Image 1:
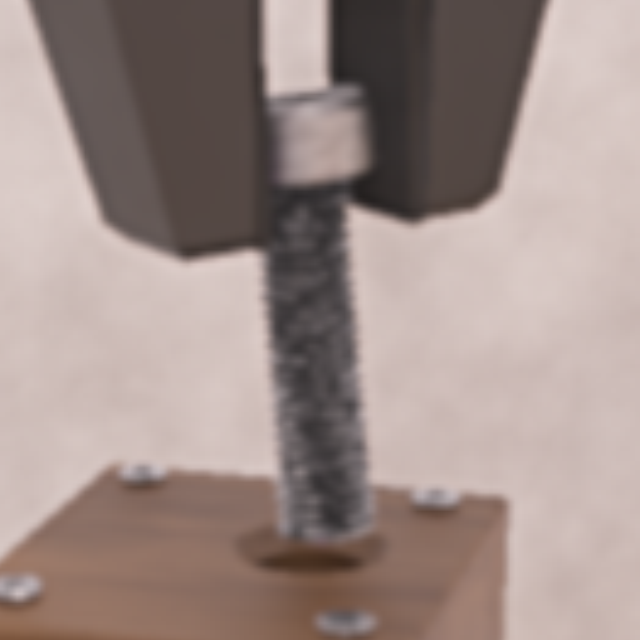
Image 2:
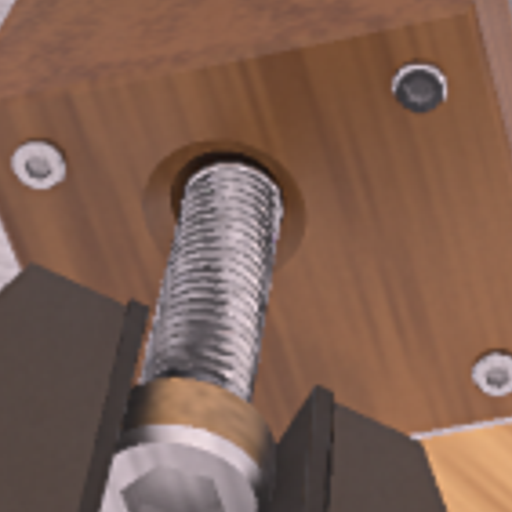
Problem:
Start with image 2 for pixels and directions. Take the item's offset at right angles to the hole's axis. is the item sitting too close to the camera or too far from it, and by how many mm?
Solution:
too close to the camera, 2 mm
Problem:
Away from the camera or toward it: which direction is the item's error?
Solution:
Toward the camera.
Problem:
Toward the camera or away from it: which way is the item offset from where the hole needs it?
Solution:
Toward
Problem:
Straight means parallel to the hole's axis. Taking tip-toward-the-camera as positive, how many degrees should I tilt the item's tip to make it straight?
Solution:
-5 degrees
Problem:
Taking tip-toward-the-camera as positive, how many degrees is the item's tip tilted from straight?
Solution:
5 degrees
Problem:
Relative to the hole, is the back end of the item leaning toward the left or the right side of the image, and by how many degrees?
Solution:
Toward the right side, 2 degrees
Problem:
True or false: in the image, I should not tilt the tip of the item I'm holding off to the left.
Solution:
True
